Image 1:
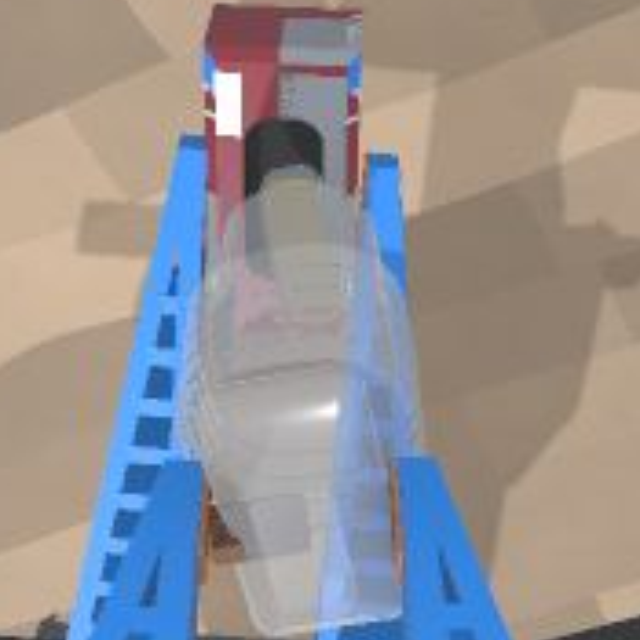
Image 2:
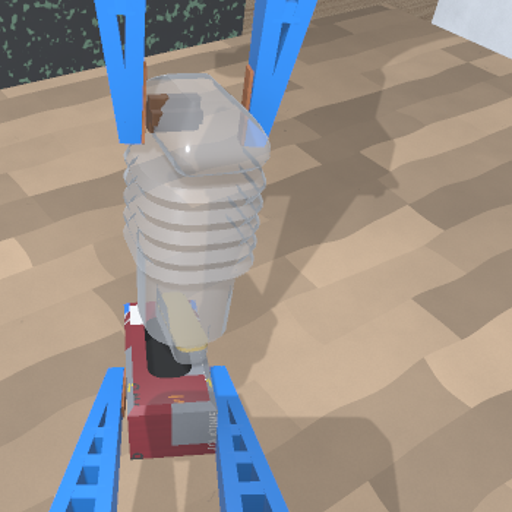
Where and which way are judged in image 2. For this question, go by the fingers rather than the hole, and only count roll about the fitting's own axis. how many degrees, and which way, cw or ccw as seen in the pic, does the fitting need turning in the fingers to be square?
12° cw
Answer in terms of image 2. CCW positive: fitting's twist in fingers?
+12°
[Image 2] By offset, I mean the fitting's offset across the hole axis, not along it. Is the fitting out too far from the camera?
No
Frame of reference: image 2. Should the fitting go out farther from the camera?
Yes
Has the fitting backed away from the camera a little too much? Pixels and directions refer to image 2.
No
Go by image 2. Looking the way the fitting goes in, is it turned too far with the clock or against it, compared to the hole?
Against it
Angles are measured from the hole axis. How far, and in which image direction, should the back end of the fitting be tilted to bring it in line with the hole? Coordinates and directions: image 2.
3° to the left
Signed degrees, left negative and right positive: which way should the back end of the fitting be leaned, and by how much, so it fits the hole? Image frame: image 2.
-3°
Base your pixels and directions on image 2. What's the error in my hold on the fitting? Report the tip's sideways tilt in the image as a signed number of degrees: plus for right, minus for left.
-3°
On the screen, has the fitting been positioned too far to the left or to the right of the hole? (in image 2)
It has been positioned too far to the right.
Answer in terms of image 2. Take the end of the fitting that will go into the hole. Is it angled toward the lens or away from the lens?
Away from the lens
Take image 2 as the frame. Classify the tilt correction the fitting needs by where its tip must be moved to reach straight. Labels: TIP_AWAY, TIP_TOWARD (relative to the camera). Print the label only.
TIP_TOWARD
